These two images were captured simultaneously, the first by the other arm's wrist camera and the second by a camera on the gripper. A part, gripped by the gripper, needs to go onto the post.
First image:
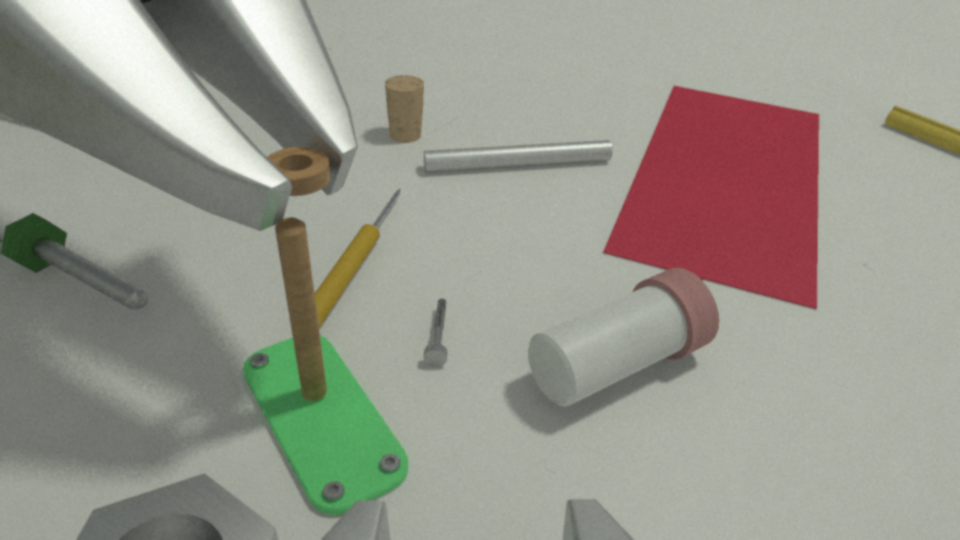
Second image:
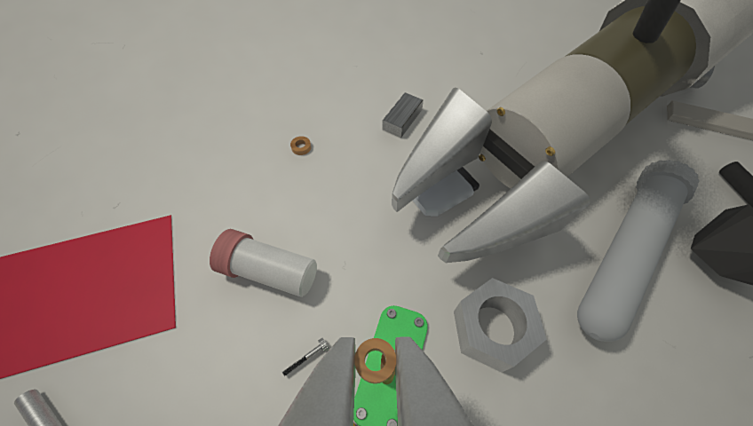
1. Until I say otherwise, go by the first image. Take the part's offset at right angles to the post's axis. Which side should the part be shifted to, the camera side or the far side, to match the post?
The camera side, 5.3 mm.

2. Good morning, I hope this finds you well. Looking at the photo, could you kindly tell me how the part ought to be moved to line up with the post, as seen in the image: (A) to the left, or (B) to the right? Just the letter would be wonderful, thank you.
A

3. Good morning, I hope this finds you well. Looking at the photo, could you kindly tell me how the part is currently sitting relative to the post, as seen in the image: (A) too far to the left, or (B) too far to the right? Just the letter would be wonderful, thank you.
B
